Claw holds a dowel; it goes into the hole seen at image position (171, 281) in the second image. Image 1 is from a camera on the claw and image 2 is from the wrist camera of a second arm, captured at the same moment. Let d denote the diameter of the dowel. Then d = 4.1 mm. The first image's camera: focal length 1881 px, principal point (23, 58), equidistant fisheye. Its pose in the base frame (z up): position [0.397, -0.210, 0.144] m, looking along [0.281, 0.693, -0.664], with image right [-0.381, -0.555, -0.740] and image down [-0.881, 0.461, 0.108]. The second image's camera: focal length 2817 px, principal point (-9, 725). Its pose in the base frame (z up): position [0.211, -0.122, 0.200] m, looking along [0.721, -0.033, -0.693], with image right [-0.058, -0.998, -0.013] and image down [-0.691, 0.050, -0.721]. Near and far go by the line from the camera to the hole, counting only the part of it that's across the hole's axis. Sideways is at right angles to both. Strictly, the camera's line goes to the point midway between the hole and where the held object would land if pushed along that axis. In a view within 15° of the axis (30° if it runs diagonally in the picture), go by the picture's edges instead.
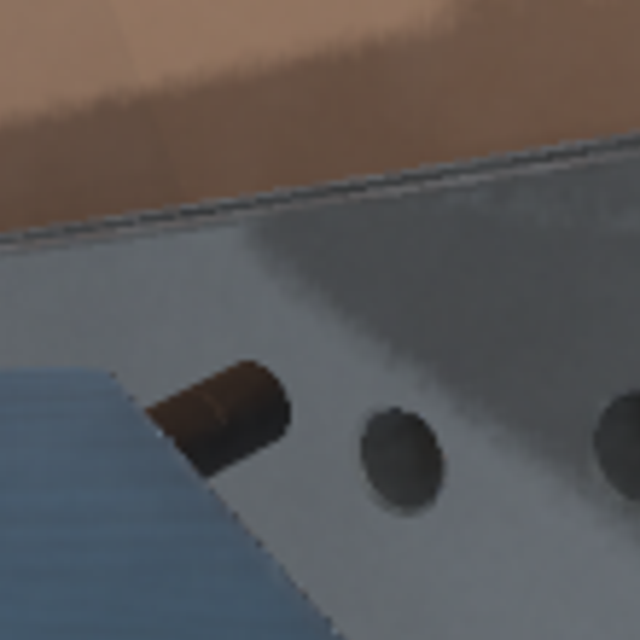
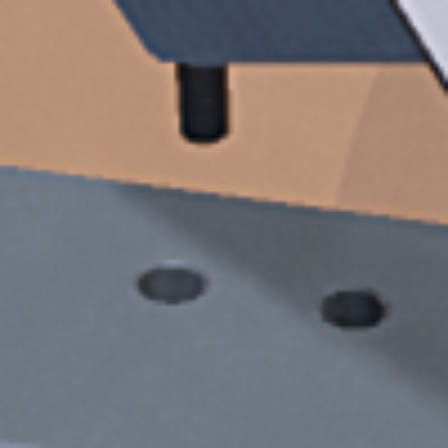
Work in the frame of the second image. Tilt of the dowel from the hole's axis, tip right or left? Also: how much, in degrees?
5° right
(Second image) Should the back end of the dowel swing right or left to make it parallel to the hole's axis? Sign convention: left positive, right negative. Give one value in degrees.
-5
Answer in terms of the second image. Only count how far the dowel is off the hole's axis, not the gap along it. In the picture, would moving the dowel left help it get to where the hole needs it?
Yes
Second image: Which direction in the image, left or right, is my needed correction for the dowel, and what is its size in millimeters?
Left, 2.2 mm
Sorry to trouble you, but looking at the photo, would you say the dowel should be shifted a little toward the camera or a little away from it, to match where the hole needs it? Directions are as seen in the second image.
toward
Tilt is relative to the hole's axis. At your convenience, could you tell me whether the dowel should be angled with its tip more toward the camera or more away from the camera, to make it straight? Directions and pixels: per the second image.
Toward
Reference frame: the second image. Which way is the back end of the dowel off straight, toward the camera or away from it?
Toward the camera, by 6°.
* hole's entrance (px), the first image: (397, 460)
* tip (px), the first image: (261, 399)
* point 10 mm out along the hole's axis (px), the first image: (272, 514)
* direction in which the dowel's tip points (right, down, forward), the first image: [0.75, -0.24, 0.62]
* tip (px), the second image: (205, 131)
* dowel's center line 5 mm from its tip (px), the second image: (202, 79)
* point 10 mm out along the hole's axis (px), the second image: (175, 174)
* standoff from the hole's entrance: 10.5 mm
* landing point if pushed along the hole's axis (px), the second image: (200, 243)
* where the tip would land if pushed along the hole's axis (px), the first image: (395, 350)
